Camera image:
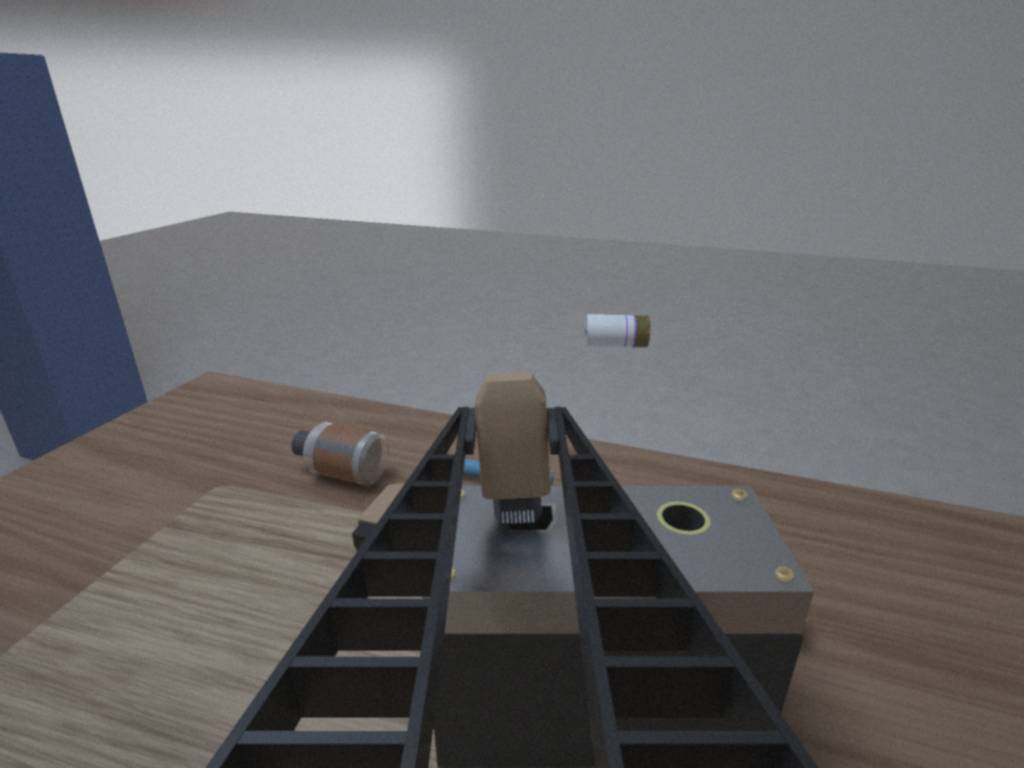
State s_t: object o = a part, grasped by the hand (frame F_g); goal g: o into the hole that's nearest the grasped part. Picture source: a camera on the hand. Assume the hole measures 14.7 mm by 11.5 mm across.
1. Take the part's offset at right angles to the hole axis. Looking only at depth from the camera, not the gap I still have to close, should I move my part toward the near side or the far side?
Toward the far side.

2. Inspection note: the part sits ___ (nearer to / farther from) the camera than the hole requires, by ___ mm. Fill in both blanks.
Nearer to, 2.2 mm

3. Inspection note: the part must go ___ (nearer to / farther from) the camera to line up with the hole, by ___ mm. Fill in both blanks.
Farther from, 2.2 mm

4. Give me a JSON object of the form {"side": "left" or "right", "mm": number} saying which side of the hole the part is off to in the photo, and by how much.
{"side": "left", "mm": 3.1}

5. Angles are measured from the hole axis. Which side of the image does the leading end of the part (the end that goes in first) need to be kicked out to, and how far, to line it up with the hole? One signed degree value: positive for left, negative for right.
4°

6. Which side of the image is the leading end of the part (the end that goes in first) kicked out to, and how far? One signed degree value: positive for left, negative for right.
-4°

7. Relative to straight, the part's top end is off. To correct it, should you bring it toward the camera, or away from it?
toward

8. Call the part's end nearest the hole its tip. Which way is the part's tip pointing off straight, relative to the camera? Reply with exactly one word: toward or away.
toward

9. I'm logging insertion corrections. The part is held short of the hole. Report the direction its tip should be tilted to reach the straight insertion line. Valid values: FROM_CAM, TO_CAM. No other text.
FROM_CAM
